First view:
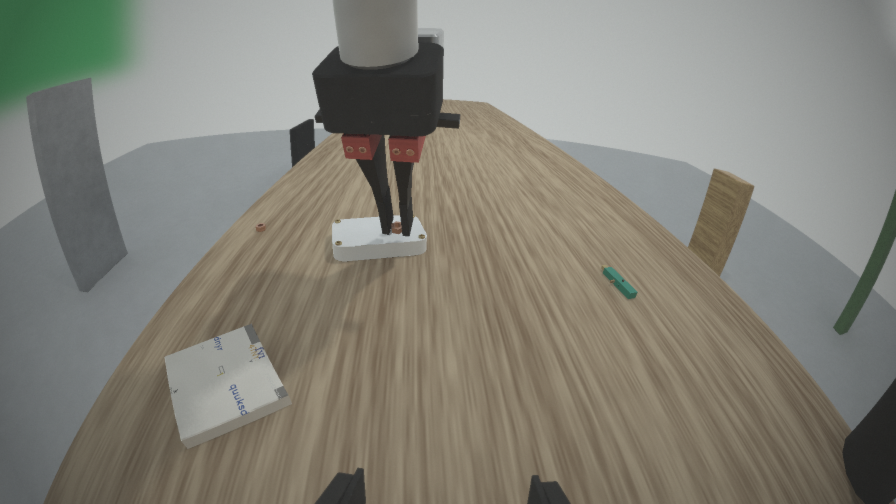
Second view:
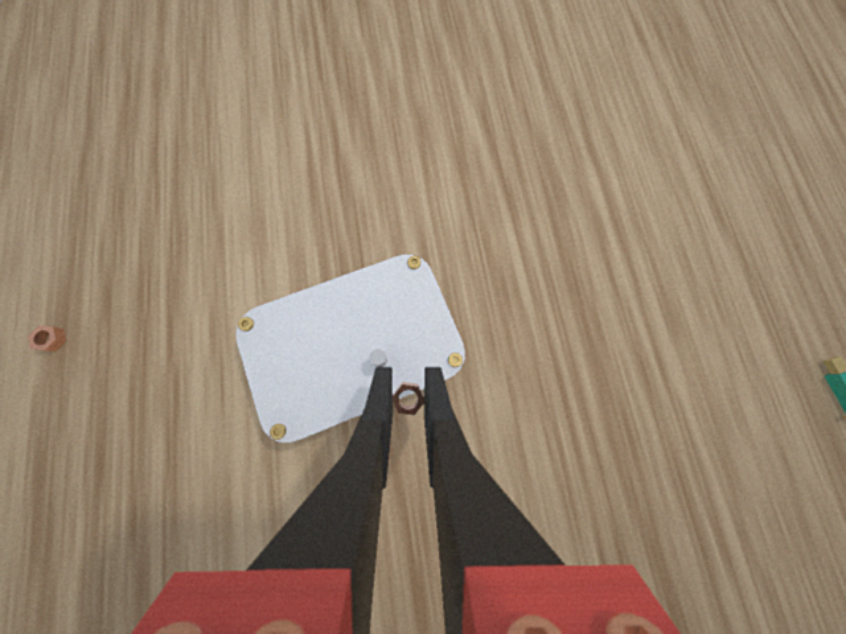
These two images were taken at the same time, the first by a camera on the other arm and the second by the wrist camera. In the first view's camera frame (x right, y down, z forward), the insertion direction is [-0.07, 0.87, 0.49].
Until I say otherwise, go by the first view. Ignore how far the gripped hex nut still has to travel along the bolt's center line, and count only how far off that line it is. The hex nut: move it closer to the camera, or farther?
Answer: Farther
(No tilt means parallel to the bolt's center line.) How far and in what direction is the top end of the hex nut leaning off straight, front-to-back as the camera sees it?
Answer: 12° toward the camera
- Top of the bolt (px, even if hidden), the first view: (388, 223)
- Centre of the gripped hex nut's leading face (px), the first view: (397, 230)
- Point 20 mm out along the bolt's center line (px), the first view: (388, 201)
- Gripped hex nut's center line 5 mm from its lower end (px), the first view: (397, 225)
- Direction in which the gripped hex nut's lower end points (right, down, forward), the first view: [-0.05, 0.74, 0.67]
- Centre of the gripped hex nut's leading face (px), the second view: (408, 396)
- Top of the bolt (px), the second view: (377, 357)
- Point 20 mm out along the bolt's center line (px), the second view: (372, 349)
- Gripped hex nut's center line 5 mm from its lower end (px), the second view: (408, 399)
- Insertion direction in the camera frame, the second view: [-0.03, 0.24, 0.97]
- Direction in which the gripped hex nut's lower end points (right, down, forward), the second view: [-0.03, 0.02, 1.00]
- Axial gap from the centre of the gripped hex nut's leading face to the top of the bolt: 1.2 mm
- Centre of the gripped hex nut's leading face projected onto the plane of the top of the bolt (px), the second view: (408, 396)
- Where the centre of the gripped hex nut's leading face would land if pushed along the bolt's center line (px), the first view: (397, 231)
